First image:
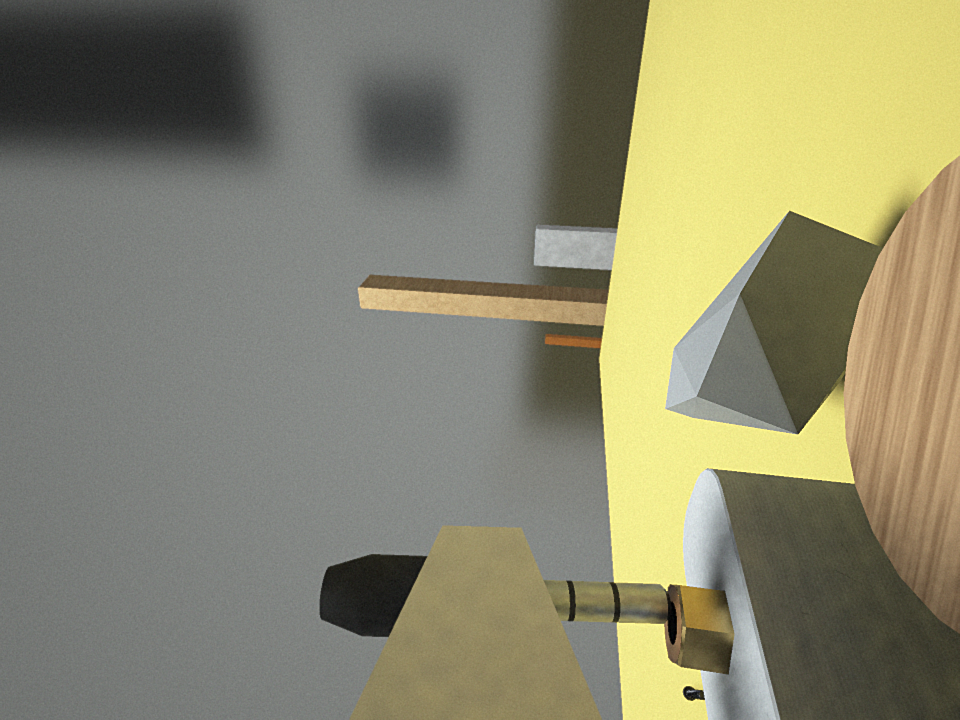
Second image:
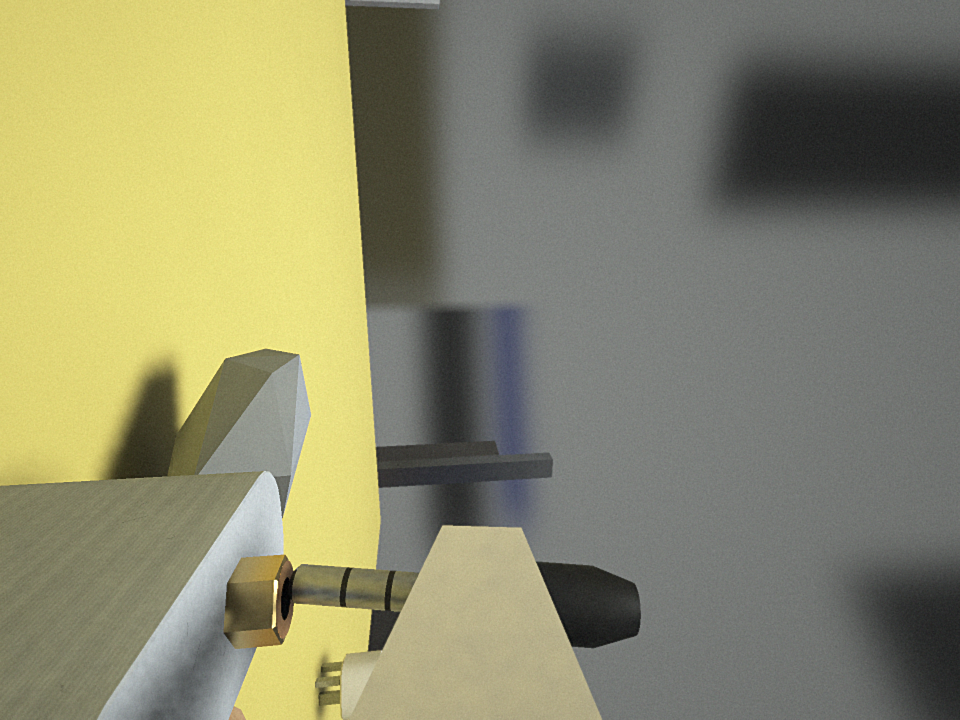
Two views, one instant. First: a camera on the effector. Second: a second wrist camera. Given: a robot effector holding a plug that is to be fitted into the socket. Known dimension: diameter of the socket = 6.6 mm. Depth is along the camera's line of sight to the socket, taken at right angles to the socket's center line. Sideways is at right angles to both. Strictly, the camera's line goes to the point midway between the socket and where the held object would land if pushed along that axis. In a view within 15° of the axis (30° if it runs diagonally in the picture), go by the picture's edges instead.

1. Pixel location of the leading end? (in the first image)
(666, 603)

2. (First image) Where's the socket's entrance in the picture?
(672, 622)

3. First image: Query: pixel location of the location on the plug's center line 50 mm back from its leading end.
(376, 594)

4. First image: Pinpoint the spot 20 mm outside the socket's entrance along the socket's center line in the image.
(552, 605)

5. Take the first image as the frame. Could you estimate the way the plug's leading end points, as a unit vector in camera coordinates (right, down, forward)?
[1.00, 0.05, 0.03]

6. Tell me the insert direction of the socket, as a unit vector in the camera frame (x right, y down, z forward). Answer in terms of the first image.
[0.99, 0.08, -0.13]

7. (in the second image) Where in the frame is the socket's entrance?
(285, 598)

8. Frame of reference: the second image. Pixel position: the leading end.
(293, 583)

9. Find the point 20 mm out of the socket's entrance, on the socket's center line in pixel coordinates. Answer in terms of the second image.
(406, 588)

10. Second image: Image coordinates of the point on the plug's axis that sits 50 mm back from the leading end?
(583, 604)

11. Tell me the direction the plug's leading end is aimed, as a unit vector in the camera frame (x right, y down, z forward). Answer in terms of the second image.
[-1.00, -0.07, 0.02]

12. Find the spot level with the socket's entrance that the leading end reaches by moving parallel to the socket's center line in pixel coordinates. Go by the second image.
(290, 583)

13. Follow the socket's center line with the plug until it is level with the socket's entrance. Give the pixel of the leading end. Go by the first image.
(669, 604)

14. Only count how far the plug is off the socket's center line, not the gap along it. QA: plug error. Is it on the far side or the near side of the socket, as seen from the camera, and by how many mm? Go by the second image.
Far side, 2.5 mm

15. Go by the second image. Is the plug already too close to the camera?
No

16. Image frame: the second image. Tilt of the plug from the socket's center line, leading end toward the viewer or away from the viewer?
Away

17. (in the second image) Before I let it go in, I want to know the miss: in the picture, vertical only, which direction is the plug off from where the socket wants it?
Up

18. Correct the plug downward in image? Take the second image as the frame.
Yes

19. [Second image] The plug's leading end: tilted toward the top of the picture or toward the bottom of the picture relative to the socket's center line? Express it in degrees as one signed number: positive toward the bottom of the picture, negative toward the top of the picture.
-8

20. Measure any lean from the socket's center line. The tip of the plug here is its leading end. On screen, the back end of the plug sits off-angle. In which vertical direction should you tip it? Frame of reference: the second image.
Up

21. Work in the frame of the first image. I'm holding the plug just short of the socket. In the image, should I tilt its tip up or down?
Down
